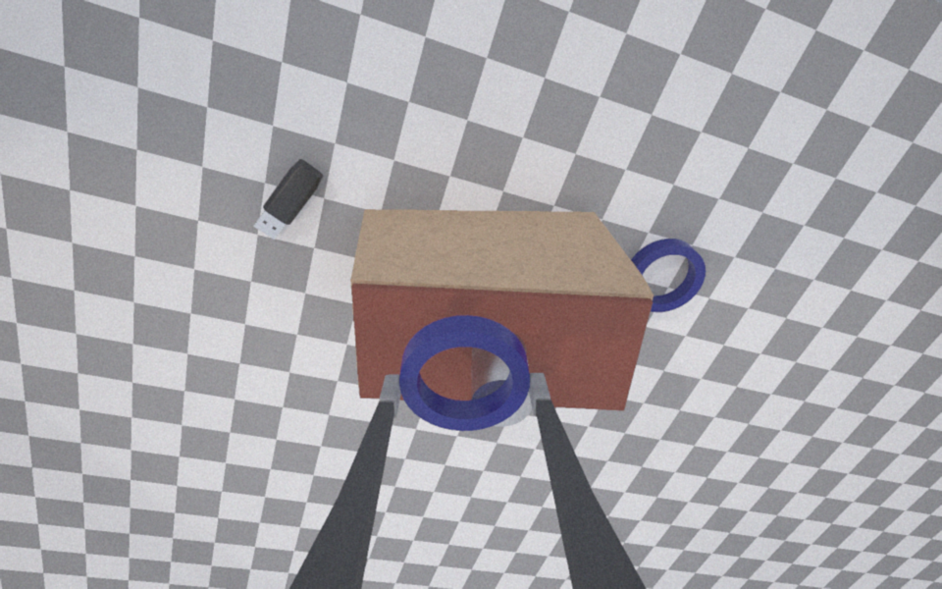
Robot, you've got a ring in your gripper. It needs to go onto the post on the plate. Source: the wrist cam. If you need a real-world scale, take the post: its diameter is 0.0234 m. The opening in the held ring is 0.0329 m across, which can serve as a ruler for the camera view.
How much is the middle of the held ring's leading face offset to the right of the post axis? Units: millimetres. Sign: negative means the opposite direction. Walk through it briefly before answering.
Leading end at (464,366), post at (501,403)
Gap along the axis ≈ 1.0 mm
Pushed straight on, it lands at (464,364)
Its miss has a component of 36.7 px left
Scale that way ≈ 2.71 px/mm
Offset = 36.7 / 2.71 = 13.5 mm
=> -13.5

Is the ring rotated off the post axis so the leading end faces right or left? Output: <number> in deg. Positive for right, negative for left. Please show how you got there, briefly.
Leading end at (464,366)
10 mm back along its center line: (464,385)
If it were straight, that would be at (463,384)
The difference has a component of 0.9 px right
At about 2.92 px/mm, that's 0.9 / 2.92 = 0.3 mm
Its back end leans asin(0.3 / 10) = 2° that way, so its leading end points left
=> -2

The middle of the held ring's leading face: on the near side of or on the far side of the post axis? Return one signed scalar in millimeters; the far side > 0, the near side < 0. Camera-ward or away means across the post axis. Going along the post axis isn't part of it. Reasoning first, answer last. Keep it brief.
Leading end at (464,366), post at (501,403)
Gap along the axis ≈ 1.0 mm
Pushed straight on, it lands at (464,364)
Its miss has a component of 39.4 px to the near side
Scale that way ≈ 2.1 px/mm
Offset = 39.4 / 2.1 = 18.8 mm
=> -18.8
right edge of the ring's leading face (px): (527,364)
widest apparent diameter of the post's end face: 62 px
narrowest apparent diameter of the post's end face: 46 px
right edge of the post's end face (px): (532,403)
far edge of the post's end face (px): (501,426)
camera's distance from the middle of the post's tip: 20.7 cm
